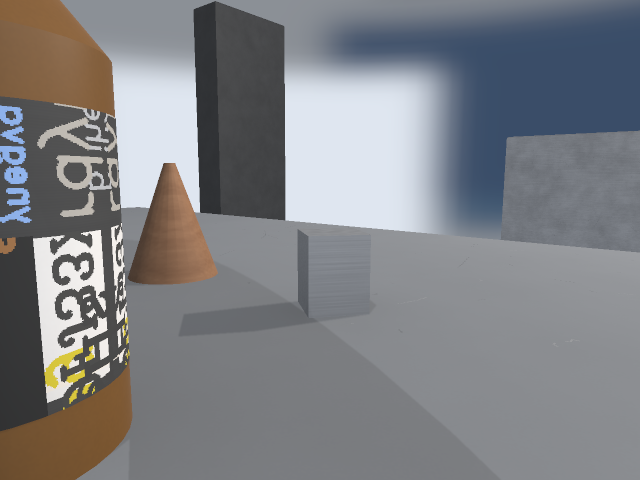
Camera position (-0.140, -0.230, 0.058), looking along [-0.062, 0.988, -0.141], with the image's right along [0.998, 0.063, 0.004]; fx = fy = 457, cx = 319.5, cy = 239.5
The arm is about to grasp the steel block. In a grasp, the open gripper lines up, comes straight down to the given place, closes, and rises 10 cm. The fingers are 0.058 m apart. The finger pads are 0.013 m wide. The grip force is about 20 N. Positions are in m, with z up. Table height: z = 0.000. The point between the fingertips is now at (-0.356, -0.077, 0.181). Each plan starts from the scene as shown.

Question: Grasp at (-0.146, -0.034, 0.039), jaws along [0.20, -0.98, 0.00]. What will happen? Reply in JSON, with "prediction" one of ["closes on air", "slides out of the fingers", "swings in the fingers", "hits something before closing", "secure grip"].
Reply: {"prediction": "closes on air"}

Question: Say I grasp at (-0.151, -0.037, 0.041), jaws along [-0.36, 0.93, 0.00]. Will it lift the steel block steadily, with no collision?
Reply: No

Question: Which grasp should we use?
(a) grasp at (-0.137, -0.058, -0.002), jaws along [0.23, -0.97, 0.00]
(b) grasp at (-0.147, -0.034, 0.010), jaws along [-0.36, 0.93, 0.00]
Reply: (b)
